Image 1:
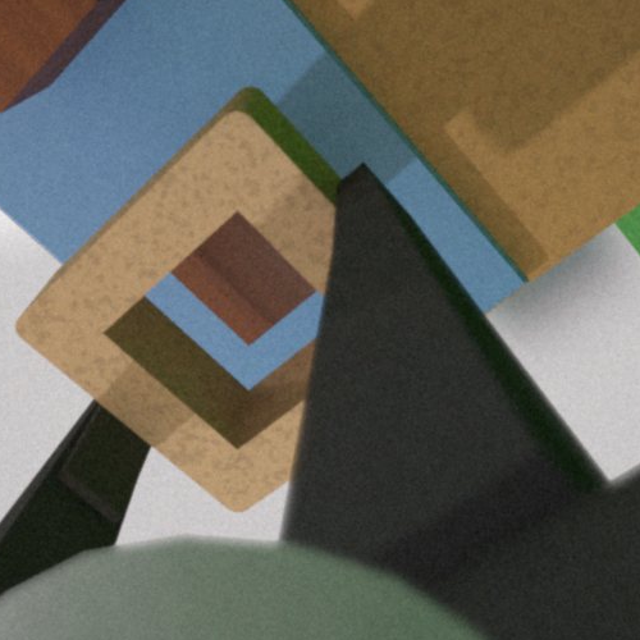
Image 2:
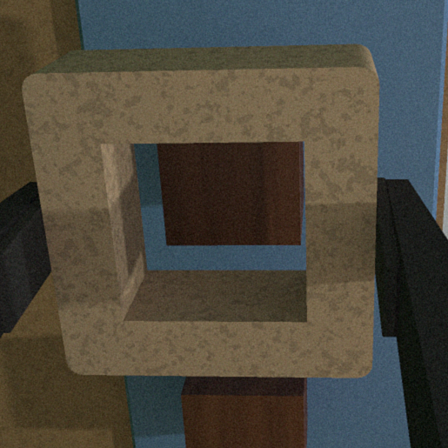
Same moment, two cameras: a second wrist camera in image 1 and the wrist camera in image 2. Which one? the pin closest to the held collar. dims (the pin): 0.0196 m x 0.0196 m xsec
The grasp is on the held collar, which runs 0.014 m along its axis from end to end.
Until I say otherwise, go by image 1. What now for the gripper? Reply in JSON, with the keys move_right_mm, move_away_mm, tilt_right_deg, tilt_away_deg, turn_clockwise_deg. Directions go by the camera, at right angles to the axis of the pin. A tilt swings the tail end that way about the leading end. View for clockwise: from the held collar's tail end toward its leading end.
{"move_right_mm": -0.9, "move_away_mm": -0.7, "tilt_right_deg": 0, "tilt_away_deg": 0, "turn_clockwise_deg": 0}
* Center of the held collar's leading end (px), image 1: (249, 289)
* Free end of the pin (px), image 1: (249, 259)
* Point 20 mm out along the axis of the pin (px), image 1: (232, 327)
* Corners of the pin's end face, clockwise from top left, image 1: (151, 254), (250, 161), (349, 265), (248, 346)
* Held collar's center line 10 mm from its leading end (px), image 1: (241, 325)
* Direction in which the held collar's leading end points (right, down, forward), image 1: [0.05, -0.47, 0.88]
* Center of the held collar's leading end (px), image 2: (223, 193)
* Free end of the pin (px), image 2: (229, 181)
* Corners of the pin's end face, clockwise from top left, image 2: (153, 114), (298, 111), (300, 245), (166, 245)
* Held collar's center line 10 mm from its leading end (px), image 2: (212, 223)
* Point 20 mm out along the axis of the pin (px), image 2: (209, 240)
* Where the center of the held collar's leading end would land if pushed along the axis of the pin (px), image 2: (229, 173)
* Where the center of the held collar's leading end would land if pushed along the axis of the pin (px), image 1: (254, 266)
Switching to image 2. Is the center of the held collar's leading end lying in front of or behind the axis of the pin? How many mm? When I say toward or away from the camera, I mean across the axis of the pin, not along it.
1.1 mm in front
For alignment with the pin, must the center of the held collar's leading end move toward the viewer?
No
